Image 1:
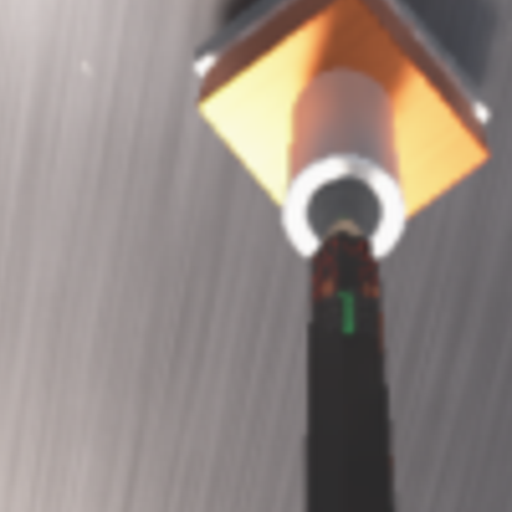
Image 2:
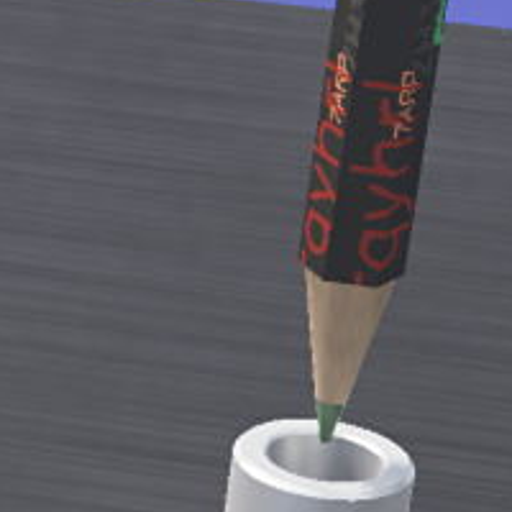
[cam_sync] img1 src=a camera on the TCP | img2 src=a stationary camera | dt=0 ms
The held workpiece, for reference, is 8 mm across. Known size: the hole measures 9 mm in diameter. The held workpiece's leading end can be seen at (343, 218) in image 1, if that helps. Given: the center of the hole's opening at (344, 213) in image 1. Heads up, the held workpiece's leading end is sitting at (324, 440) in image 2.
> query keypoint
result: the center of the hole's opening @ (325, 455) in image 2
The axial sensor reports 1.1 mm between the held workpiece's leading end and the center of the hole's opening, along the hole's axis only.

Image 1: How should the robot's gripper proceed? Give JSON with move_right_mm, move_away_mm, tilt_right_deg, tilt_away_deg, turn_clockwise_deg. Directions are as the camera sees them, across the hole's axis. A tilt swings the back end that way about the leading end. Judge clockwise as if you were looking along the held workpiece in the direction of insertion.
{"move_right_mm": 0.1, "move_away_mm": -0.2, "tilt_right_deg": 0, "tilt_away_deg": 0, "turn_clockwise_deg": 0}

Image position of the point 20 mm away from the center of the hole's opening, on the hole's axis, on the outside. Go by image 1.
(346, 278)

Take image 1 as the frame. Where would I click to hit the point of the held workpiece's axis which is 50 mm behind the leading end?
(348, 405)

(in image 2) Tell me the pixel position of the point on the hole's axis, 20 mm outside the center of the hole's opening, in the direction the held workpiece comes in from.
(362, 208)

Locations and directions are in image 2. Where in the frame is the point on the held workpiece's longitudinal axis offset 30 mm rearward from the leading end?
(381, 65)

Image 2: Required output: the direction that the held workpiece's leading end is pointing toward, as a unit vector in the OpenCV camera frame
[-0.16, 0.93, 0.34]

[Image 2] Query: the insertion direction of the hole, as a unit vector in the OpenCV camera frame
[-0.16, 0.93, 0.34]

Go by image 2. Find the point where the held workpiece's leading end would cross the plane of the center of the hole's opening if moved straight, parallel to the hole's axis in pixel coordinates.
(322, 454)

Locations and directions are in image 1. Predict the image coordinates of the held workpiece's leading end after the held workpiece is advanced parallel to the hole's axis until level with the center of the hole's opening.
(343, 215)
